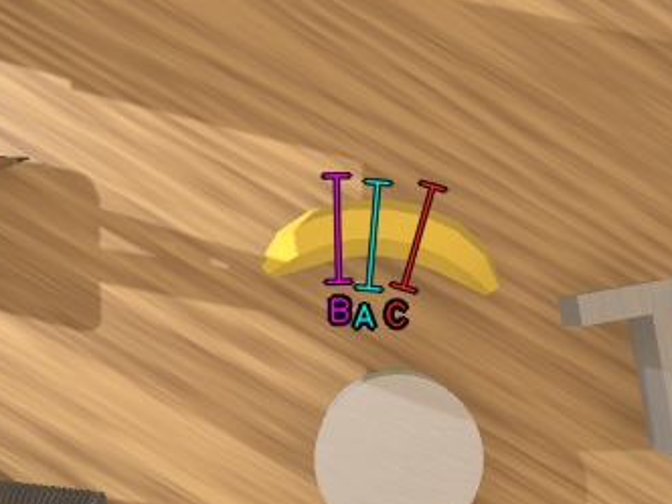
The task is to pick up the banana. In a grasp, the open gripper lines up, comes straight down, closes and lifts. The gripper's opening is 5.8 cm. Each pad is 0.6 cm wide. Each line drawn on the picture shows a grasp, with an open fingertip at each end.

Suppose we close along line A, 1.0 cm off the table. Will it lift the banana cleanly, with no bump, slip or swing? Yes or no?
Yes
